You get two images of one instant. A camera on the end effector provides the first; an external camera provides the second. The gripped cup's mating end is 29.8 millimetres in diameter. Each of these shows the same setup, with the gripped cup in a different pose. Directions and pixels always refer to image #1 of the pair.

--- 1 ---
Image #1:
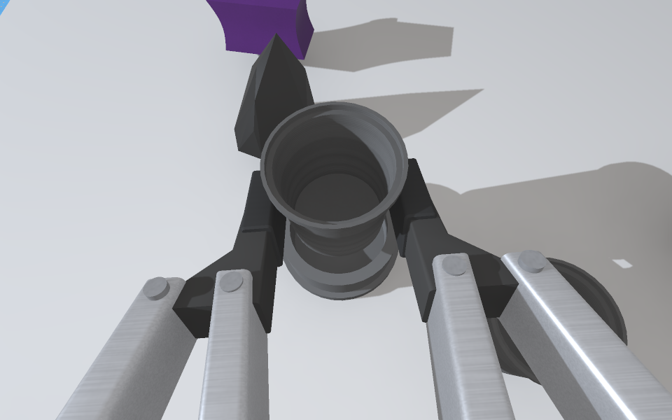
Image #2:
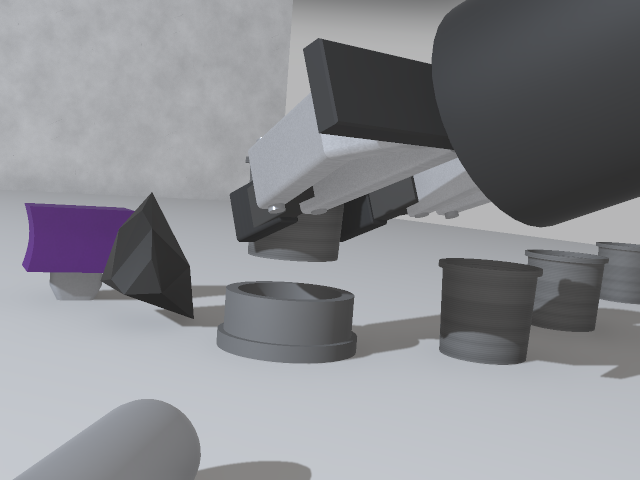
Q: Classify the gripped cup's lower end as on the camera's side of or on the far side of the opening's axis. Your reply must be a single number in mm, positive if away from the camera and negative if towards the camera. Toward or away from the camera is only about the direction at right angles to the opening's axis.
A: 0.0
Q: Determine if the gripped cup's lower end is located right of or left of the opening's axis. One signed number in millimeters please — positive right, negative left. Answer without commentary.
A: 0.0
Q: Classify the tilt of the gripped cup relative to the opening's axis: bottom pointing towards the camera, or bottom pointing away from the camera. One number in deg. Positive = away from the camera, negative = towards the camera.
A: 0
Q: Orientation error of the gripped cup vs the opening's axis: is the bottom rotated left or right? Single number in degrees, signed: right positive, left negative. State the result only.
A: 0
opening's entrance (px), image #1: [338, 225]

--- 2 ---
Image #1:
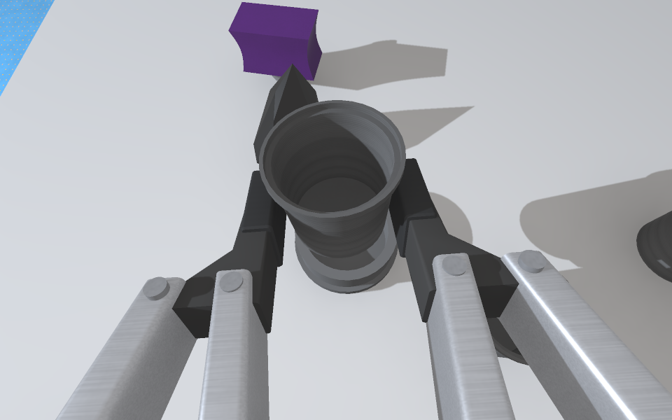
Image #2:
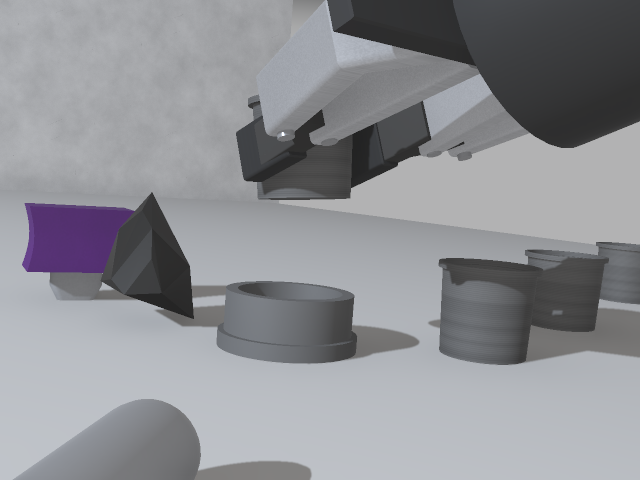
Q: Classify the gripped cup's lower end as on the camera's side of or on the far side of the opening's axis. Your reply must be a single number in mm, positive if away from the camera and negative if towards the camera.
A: -6.7
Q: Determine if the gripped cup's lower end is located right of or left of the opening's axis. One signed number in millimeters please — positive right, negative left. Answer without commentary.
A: -2.3
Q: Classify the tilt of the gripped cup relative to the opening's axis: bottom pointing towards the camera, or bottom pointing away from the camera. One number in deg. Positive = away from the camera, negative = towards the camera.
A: -5
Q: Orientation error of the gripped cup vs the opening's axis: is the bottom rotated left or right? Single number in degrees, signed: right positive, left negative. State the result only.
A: 2
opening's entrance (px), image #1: [345, 228]

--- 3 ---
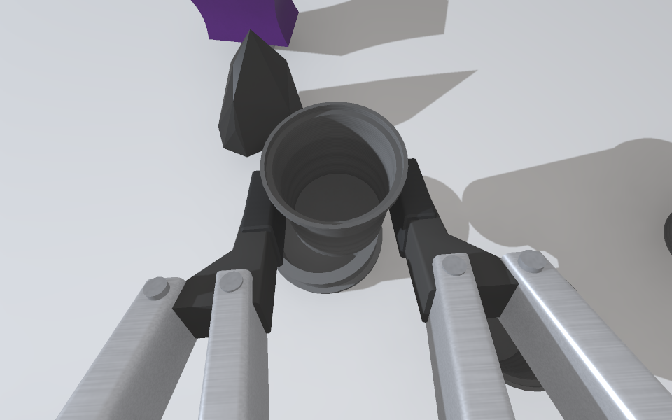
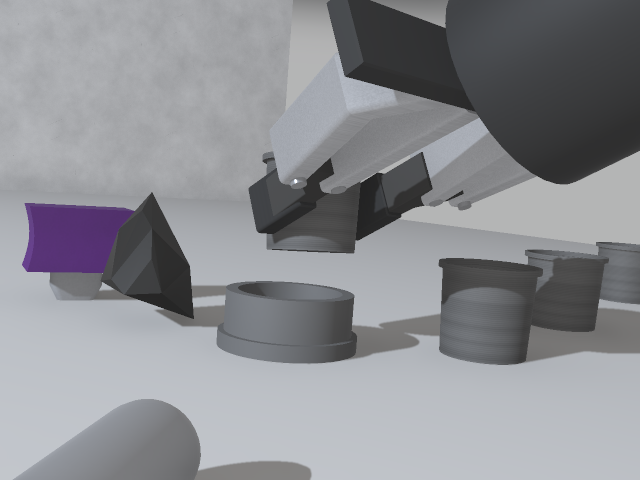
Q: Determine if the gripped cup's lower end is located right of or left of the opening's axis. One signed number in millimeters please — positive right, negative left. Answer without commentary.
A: 7.1
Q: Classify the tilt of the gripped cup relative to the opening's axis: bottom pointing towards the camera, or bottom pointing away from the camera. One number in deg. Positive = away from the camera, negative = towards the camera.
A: -5
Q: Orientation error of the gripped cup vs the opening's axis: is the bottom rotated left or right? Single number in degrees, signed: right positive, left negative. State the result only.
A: -5
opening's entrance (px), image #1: [319, 224]
